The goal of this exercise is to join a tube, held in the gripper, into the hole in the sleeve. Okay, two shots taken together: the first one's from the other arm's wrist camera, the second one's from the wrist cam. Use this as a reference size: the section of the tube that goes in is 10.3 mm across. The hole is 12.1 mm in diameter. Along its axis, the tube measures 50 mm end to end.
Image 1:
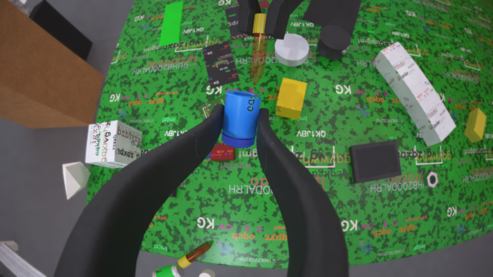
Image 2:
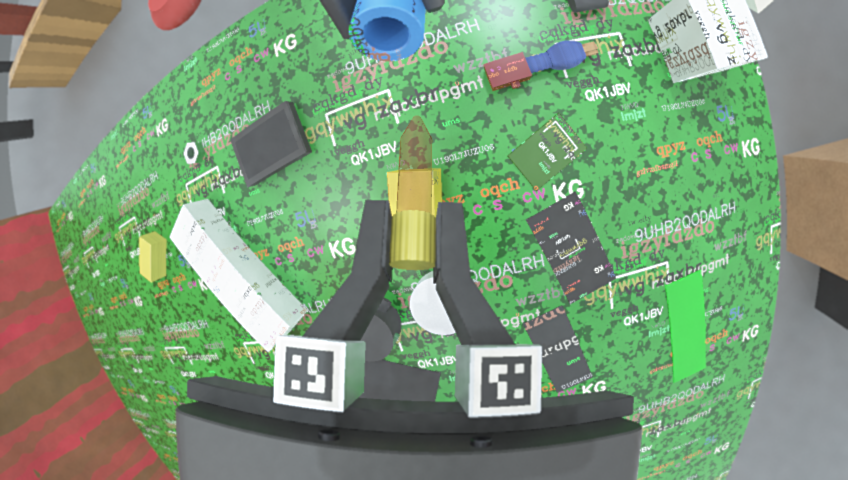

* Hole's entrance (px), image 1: [244, 93]
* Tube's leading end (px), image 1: [254, 84]
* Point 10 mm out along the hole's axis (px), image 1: [246, 76]
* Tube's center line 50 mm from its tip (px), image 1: [264, 16]
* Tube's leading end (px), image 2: [417, 117]
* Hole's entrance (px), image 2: [386, 35]
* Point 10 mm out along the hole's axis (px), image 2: [382, 59]
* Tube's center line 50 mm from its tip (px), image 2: [412, 263]
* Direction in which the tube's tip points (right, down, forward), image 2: [0.02, -0.95, 0.31]
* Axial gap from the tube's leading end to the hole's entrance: 2.4 mm
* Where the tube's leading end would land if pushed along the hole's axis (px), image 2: [417, 112]
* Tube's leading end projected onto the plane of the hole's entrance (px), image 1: [254, 87]
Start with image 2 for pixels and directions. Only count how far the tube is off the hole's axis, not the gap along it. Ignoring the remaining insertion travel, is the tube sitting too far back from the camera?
Yes.
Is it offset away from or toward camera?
Away
